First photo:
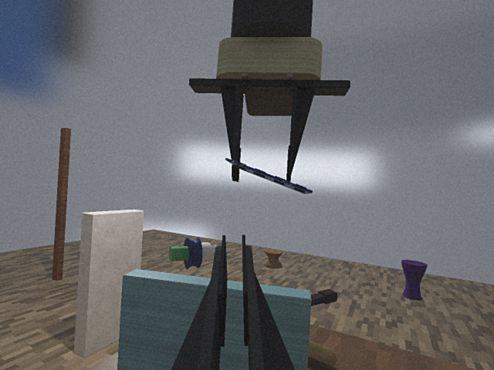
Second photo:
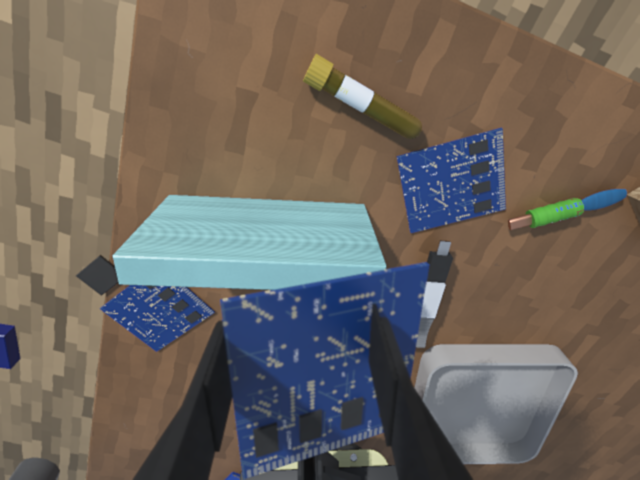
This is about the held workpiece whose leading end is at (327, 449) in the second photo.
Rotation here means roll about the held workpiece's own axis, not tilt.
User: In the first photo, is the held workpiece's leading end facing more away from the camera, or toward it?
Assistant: toward

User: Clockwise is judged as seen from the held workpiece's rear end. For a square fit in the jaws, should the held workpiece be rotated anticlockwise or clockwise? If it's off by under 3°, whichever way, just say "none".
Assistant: clockwise

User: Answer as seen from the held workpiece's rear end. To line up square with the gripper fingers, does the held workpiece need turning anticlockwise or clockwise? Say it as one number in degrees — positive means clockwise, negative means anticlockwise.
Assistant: +18
